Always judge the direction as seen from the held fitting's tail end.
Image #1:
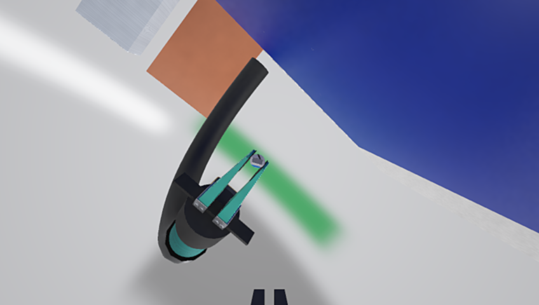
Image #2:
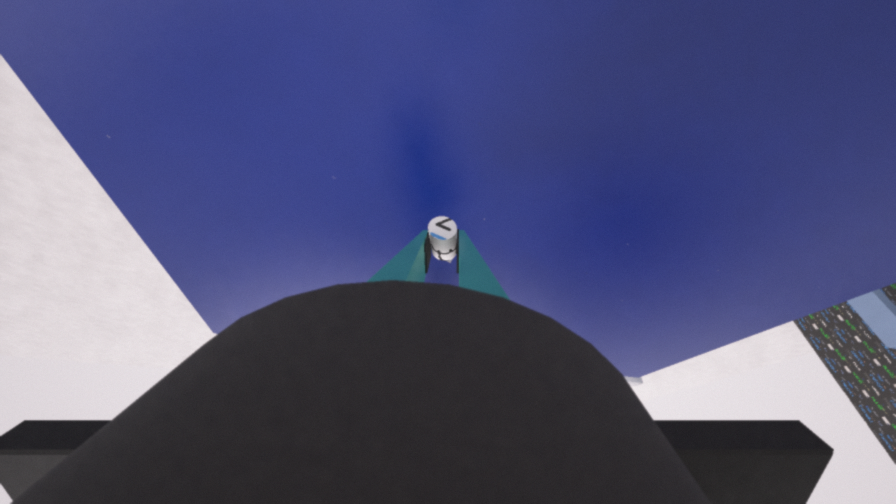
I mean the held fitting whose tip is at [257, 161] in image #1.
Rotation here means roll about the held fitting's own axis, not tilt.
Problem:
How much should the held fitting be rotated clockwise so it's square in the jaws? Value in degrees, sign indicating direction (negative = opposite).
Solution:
-26

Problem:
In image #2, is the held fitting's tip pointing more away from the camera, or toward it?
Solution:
Away

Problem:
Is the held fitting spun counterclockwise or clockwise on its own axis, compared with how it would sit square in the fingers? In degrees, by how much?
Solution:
Clockwise, 26 deg
